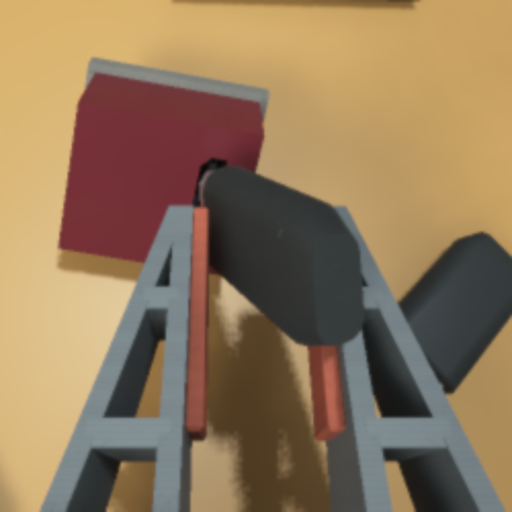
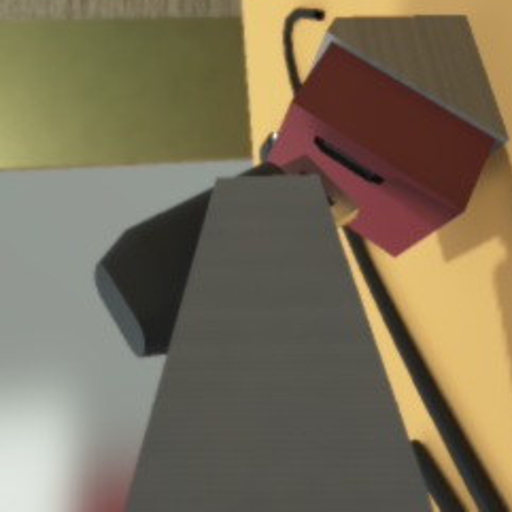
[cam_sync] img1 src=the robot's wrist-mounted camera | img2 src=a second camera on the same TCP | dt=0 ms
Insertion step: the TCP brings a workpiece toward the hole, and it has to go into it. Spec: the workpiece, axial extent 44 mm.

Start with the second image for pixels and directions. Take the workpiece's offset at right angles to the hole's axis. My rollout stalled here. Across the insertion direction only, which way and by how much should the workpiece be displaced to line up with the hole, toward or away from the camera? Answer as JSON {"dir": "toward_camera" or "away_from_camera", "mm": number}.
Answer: {"dir": "away_from_camera", "mm": 0.7}
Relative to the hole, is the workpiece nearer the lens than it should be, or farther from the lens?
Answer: Nearer
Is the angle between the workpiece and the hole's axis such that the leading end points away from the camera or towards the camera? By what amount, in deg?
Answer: away, 21 deg
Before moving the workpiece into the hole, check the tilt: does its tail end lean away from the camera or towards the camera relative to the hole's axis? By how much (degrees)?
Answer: towards, 21 deg
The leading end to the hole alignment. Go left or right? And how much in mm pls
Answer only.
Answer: right, 0.5 mm
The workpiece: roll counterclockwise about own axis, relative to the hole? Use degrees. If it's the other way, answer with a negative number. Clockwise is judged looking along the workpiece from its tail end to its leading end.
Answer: 11
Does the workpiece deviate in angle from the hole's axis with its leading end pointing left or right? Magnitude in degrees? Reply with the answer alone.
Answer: right, 22 deg
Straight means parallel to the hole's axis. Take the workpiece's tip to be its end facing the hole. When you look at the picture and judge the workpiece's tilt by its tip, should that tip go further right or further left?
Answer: The tip should go further left.
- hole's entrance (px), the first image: [208, 189]
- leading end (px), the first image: [211, 206]
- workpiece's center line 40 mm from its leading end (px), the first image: [322, 277]
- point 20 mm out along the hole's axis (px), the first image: [204, 254]
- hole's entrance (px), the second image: [346, 161]
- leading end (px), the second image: [329, 187]
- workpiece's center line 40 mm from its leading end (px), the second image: [141, 295]
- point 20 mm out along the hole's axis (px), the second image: [294, 253]
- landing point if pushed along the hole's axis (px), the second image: [345, 159]
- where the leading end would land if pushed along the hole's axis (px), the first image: [211, 188]
